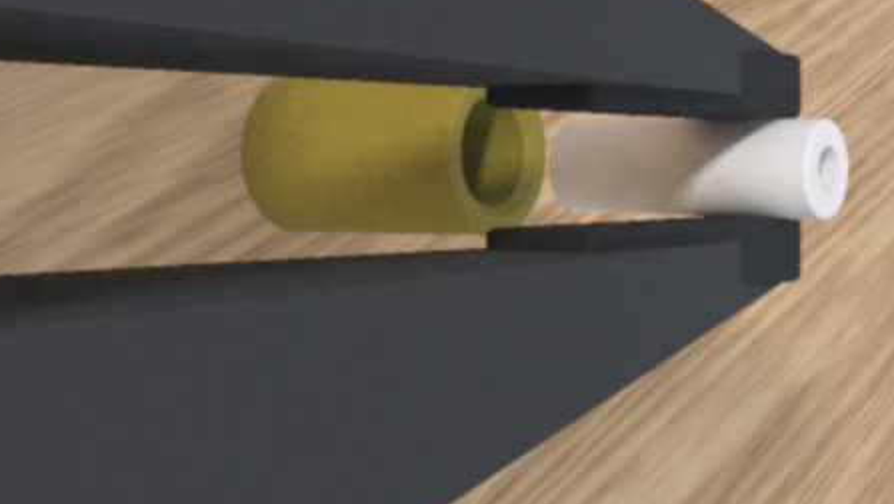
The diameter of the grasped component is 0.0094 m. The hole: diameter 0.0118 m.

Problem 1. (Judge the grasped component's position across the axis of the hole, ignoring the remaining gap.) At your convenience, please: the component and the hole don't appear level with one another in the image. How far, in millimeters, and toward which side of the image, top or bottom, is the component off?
Toward the bottom, 1.4 mm
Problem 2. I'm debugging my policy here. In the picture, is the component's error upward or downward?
Downward
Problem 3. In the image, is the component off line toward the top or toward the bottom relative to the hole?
Toward the bottom
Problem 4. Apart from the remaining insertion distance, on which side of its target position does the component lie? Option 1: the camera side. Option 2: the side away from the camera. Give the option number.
1
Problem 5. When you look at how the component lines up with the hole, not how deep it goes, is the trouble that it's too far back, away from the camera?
No
